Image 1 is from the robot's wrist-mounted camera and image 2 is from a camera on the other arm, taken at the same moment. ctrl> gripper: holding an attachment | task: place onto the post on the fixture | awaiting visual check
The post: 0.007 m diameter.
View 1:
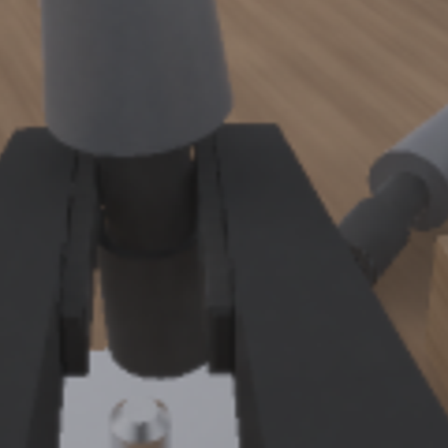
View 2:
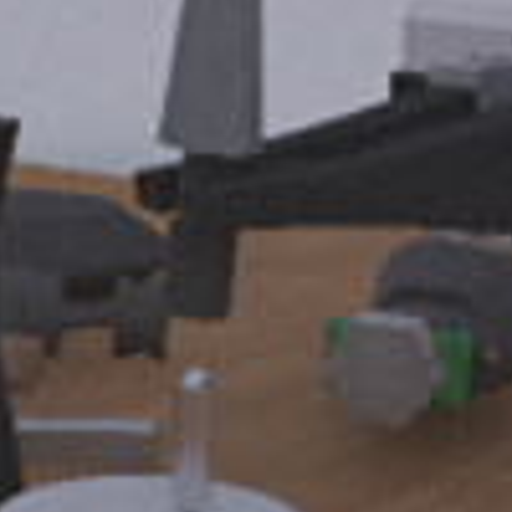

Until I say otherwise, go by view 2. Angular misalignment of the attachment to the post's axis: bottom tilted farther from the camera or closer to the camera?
farther
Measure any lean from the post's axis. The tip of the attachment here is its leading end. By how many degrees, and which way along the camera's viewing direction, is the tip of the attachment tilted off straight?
3° away from the camera
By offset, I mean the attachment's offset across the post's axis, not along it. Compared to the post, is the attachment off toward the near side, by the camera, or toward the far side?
Toward the far side, 2.8 mm.
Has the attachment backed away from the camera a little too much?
Yes
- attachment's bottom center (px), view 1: [164, 340]
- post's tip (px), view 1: [140, 409]
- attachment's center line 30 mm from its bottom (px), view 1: [137, 97]
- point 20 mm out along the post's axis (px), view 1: [135, 264]
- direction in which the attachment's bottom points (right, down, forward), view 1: [0.09, 0.91, 0.41]
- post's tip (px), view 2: [198, 374]
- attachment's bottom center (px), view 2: [196, 311]
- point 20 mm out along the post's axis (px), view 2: [203, 260]
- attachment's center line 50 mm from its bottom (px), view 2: [220, 22]
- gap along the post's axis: 0.0105 m
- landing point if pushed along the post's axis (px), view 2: [193, 370]
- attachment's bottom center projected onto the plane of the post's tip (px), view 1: [165, 414]
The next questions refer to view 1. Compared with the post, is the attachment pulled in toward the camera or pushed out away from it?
Pulled in
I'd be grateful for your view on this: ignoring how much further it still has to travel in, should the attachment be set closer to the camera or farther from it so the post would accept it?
farther
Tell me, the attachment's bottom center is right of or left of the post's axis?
right
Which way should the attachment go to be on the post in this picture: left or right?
left
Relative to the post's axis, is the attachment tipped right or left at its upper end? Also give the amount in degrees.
left, 4 deg
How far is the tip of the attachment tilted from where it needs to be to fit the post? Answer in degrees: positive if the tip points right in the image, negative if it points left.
+4°
